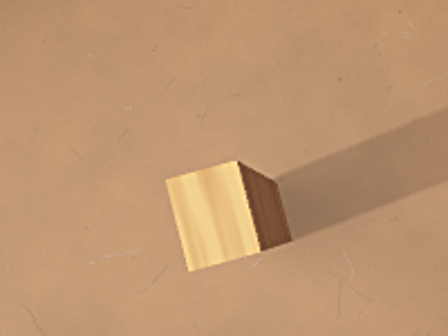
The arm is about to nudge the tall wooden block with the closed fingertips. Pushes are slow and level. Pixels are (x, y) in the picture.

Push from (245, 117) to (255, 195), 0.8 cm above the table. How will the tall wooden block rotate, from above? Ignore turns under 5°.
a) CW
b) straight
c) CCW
b
